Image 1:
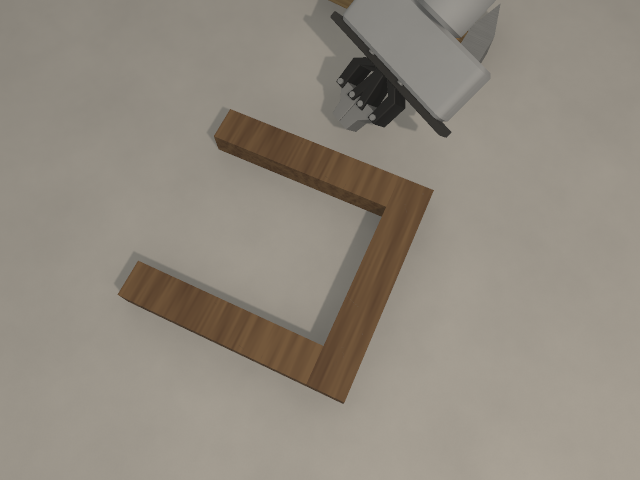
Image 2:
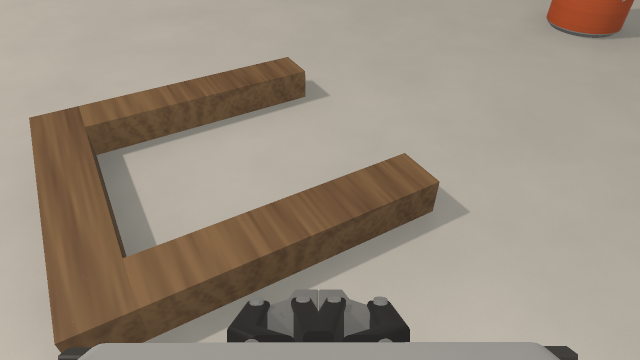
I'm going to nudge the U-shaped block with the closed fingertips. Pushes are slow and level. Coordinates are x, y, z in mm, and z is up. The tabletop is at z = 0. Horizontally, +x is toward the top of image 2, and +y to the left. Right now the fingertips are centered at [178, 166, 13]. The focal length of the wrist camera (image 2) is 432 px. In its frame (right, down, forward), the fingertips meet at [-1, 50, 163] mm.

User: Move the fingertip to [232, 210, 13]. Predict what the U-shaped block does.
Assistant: It slides along with almost no turn.

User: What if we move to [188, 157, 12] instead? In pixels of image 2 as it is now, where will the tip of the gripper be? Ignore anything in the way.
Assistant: [340, 293]

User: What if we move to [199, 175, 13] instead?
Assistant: [295, 268]

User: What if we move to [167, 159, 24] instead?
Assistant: [336, 323]

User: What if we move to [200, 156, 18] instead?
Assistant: [341, 258]

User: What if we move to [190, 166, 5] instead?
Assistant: [318, 299]

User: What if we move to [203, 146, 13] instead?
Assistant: [365, 260]
